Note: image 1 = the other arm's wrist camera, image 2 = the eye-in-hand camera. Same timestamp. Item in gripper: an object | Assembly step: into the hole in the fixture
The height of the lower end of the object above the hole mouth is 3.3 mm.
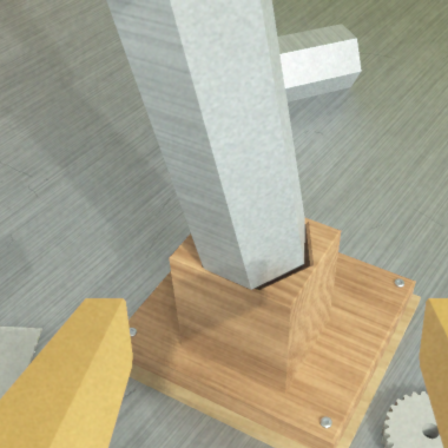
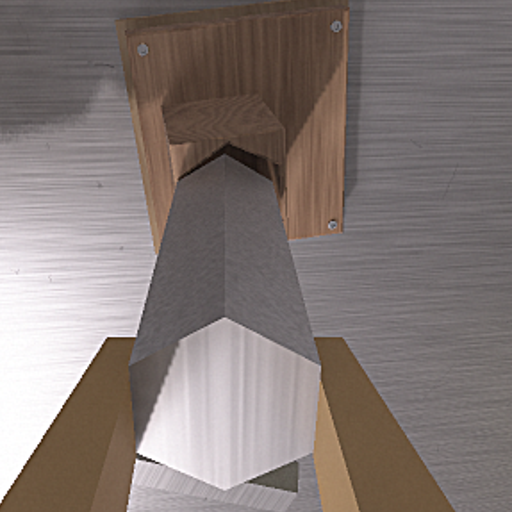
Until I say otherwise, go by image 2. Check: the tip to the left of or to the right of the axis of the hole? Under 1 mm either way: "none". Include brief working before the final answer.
Tip at (224, 208), hole at (233, 199)
Gap along the axis ≈ 3.3 mm
Pushed straight in, it lands at (223, 204)
Its miss has a component of 10.6 px to the left
Scale that way ≈ 2.94 px/mm
Offset = 10.6 / 2.94 = 3.6 mm
So: left

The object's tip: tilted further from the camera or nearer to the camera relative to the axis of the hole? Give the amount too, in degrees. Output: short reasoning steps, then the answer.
If it were straight, the object would be seen about 24° from end-on
It's seen about 17° from end-on
Its back end leans 24 - 17 = 7° nearer to the camera, so its tip points further from the camera
So: 7° further

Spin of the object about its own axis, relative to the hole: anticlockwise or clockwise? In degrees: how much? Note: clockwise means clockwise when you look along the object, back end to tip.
5° clockwise

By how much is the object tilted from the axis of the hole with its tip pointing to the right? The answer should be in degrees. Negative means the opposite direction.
6

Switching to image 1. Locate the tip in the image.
(255, 243)

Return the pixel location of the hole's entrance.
(257, 243)

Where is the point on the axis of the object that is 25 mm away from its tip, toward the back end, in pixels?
(241, 187)

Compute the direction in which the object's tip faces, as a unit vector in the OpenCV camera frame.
[0.14, 0.60, 0.79]

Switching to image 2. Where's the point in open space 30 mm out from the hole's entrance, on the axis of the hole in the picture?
(248, 238)

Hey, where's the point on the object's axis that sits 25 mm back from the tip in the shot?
(224, 233)

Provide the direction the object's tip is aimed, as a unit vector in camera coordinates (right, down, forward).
[0.00, -0.48, 0.88]

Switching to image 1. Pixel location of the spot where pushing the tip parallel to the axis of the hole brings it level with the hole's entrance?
(255, 251)
